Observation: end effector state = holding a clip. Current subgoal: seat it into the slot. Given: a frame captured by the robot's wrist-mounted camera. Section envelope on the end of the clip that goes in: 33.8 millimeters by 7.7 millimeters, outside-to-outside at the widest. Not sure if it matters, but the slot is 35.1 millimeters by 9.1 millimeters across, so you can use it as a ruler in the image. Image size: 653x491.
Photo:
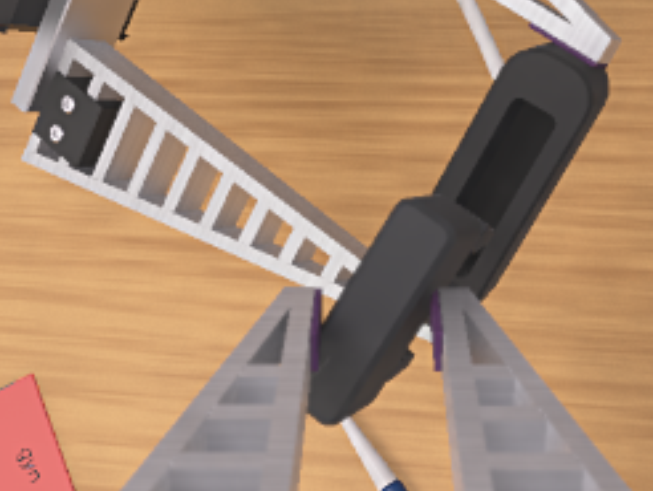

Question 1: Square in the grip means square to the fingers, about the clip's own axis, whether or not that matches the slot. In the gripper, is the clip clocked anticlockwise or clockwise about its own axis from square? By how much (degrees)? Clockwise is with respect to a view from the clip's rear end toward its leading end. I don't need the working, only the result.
33 degrees clockwise
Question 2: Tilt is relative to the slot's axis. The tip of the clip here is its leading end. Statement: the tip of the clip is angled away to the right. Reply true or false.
true
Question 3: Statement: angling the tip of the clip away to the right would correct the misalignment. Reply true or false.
false
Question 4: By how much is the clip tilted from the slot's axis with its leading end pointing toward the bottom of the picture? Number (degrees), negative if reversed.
8
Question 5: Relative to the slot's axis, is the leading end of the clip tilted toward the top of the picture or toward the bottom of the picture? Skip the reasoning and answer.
Down
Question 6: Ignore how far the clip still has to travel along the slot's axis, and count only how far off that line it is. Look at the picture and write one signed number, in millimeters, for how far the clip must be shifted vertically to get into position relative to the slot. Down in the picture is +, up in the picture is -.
-16.5 mm
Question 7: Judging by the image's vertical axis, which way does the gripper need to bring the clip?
Up
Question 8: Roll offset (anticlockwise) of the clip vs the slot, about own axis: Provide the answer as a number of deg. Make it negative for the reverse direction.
-2
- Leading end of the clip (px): (433,289)
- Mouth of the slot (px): (489,190)
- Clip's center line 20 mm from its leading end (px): (396,303)
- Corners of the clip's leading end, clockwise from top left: (460,206), (496,231), (406,369), (373,344)
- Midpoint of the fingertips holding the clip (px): (376,305)
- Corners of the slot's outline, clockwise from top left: (515,94), (559,120), (464,281), (423,255)
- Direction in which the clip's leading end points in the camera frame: [0.34, -0.07, 0.94]
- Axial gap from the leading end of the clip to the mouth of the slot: 10.7 mm
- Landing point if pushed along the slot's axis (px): (449,274)
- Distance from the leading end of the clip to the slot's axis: 18.0 mm
